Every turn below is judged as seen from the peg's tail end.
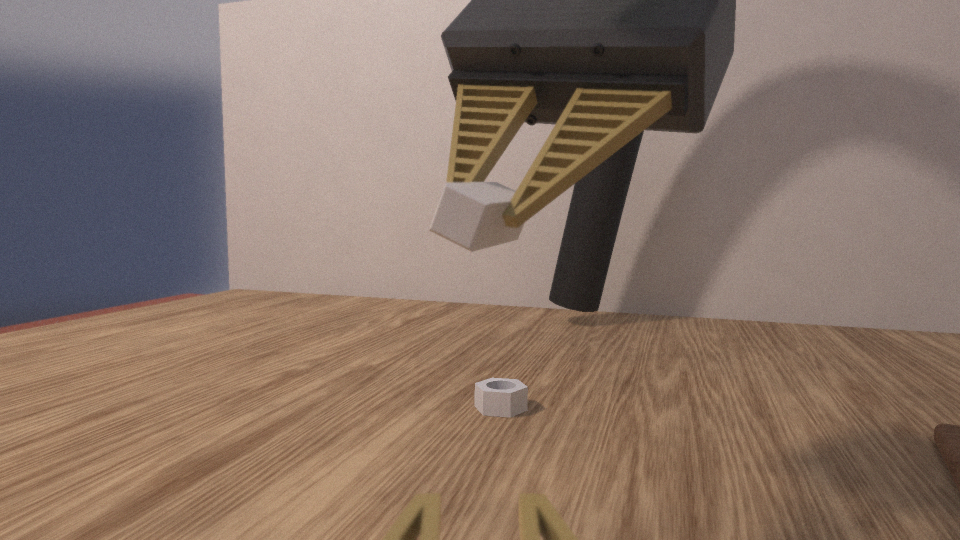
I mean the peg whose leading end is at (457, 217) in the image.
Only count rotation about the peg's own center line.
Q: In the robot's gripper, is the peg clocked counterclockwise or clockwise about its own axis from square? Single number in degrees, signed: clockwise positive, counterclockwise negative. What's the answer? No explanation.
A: -17
